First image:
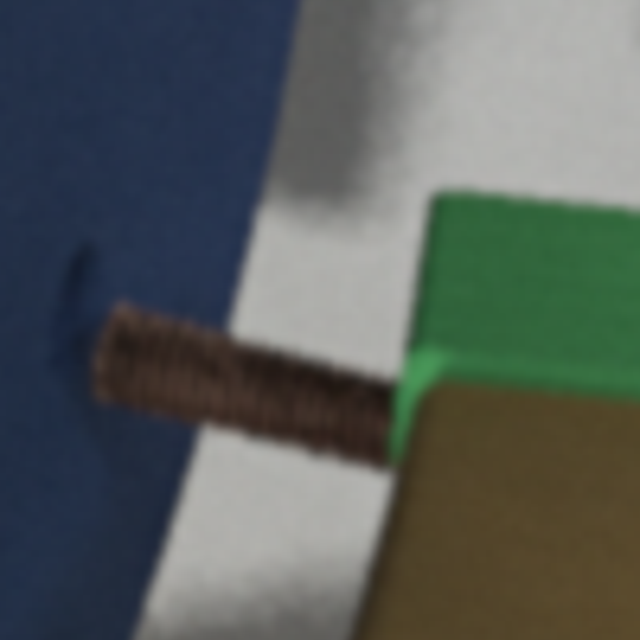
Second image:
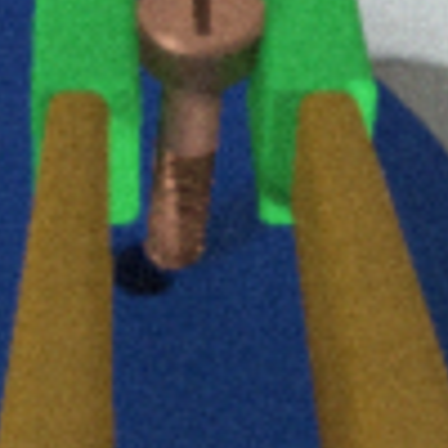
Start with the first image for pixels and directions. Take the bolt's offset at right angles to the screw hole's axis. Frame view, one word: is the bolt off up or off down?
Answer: down
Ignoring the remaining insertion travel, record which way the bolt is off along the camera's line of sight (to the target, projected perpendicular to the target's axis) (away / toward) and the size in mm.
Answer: Away, 2.1 mm
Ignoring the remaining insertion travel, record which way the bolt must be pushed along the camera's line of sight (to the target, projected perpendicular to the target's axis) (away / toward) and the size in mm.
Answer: Toward, 2.1 mm
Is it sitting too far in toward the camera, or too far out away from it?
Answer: Too far out away from it
